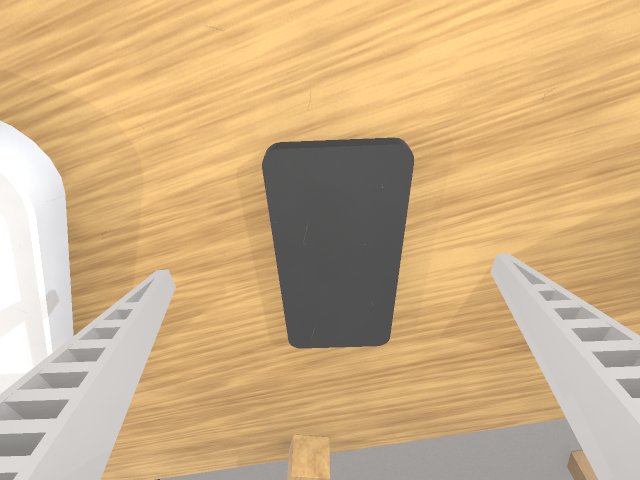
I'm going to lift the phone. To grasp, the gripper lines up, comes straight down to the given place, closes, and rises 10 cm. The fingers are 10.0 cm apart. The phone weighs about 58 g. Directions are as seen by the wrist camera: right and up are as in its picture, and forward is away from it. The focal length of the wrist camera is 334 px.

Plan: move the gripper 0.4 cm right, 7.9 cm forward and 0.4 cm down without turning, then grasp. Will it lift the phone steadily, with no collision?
Yes

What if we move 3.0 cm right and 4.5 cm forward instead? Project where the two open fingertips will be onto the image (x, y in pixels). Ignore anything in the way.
[282, 266] and [508, 256]

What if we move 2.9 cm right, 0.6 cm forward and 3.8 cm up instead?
[268, 162] and [574, 145]

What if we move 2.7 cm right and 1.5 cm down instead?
[257, 324] and [581, 310]
